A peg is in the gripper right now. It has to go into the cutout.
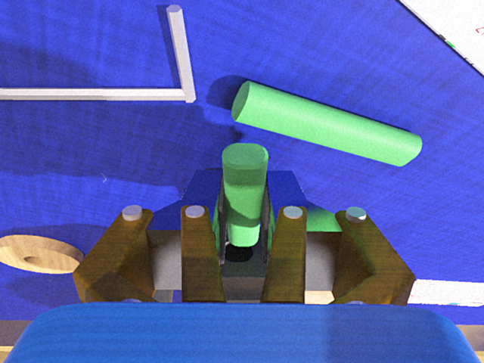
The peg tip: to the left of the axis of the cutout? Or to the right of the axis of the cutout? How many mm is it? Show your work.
Tip at [243, 237], cutout at [237, 251]
Gap along the axis ≈ 8.7 mm
Pushed straight in, it lands at [243, 245]
Its miss has a component of 5.3 px to the right
Scale that way ≈ 2.52 px/mm
Offset = 5.3 / 2.52 = 2.1 mm
=> 2.1 mm right

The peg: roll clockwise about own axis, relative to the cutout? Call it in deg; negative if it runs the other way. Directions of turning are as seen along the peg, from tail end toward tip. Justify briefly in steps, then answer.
Across its tip, its midline runs from [230, 236] to [255, 237]
Matched to the cutout, that would run from [230, 236] to [255, 237]
So it's rolled about 0°
=> 0

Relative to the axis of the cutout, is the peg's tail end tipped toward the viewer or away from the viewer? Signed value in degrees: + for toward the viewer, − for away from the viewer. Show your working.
If it were straight, the peg would be seen about 23° from end-on
It's seen about 21° from end-on
Its tail end leans 23 - 21 = 2° toward the viewer, so its tip points away from the viewer
=> +2

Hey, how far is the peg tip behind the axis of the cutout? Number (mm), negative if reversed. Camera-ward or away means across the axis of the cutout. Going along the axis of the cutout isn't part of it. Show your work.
Tip at [243, 237], cutout at [237, 251]
Gap along the axis ≈ 8.7 mm
Pushed straight in, it lands at [243, 245]
Its miss has a component of 5.4 px away from the viewer
Scale that way ≈ 2.39 px/mm
Offset = 5.4 / 2.39 = 2.3 mm
=> +2.3

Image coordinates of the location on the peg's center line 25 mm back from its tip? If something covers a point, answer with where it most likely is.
[243, 207]

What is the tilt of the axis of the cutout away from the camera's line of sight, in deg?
21

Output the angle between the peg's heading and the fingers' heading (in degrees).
59

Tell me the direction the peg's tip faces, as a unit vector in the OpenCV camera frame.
[-0.01, 0.51, 0.86]

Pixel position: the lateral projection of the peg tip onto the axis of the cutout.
[237, 242]

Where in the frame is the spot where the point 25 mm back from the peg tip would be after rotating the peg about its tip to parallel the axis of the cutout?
[243, 205]

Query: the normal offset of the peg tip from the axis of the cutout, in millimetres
3.1

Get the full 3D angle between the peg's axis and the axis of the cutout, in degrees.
2
